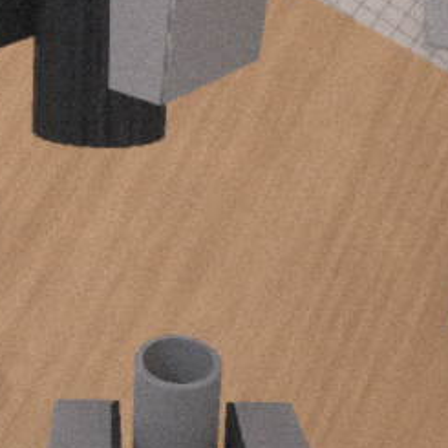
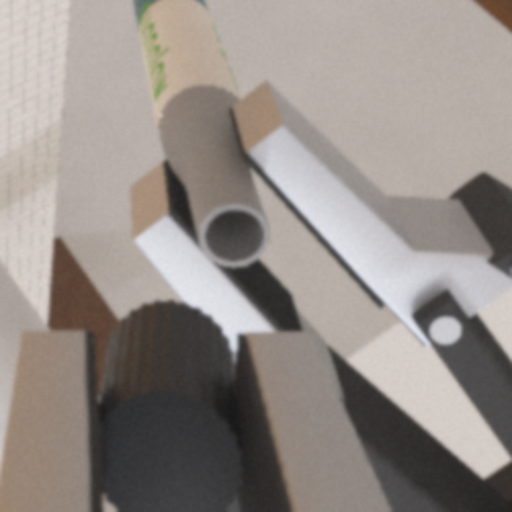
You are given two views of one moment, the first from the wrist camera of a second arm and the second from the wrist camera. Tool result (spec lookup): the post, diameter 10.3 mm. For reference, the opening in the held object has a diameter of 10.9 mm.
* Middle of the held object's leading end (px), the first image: [98, 132]
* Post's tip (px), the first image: [178, 360]
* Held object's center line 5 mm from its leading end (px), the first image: [99, 89]
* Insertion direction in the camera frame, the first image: [0.00, 0.95, 0.32]
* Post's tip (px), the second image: [234, 235]
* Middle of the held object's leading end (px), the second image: [170, 360]
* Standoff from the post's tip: 26 mm
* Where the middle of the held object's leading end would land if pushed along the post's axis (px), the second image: [152, 242]
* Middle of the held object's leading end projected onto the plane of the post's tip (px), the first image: [96, 324]

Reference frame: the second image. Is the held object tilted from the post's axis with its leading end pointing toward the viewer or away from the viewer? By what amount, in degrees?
Away, 11°

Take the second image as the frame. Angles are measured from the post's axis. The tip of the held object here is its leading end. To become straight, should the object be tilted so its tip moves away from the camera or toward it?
It should be tilted so its tip moves toward the camera.

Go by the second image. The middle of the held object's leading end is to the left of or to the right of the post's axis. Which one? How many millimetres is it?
Left, 12 mm

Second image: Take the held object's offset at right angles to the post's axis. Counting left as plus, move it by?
-12 mm

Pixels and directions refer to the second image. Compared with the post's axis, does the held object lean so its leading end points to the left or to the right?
Right

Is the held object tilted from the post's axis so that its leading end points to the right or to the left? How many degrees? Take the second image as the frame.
Right, 5°
